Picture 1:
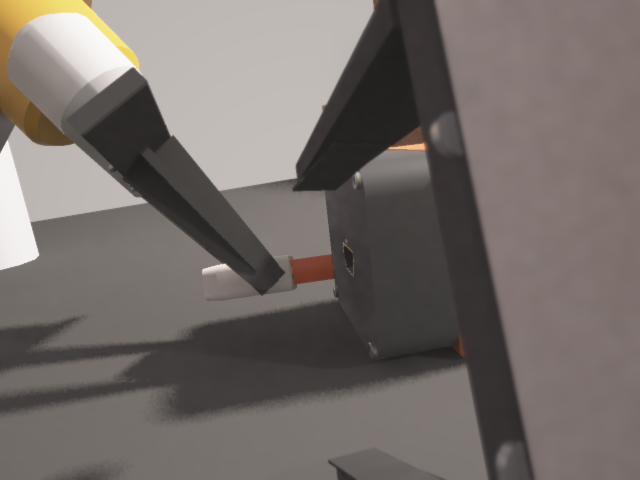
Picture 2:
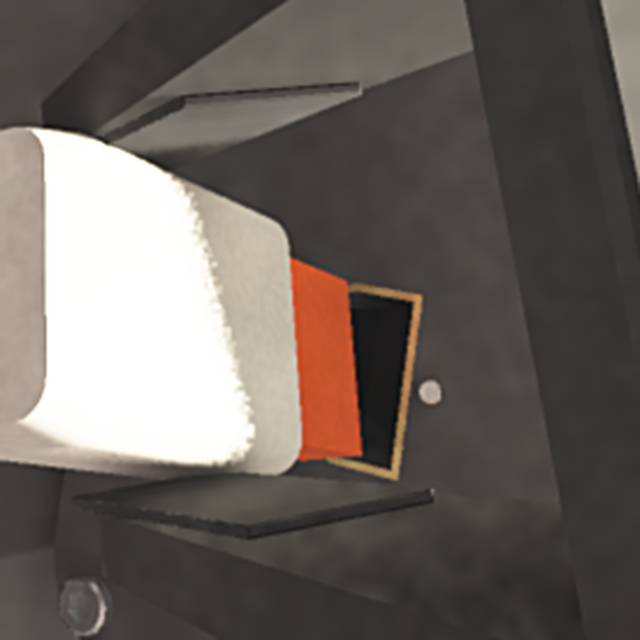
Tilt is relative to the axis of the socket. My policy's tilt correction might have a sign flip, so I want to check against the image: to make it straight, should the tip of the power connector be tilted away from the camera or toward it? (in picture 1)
The tip should be tilted away from the camera.

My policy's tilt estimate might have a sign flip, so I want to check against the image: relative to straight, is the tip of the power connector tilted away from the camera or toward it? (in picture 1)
The tip is tilted toward the camera.

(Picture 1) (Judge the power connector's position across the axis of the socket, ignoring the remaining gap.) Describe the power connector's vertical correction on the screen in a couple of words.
Move it up

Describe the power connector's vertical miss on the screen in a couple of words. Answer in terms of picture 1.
Too far down
